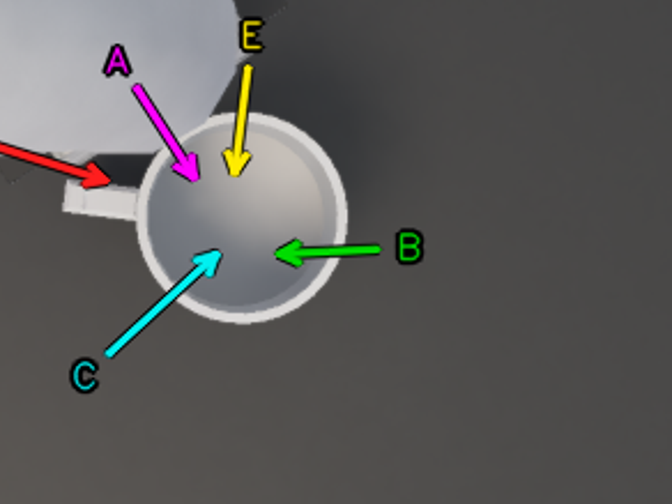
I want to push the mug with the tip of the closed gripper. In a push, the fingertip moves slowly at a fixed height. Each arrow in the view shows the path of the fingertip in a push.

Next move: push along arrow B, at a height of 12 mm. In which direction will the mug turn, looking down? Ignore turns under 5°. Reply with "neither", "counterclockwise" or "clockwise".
clockwise

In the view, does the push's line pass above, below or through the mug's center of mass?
Below it

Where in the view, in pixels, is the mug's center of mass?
[223, 216]

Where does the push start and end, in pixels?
From [377, 249] to [279, 254]
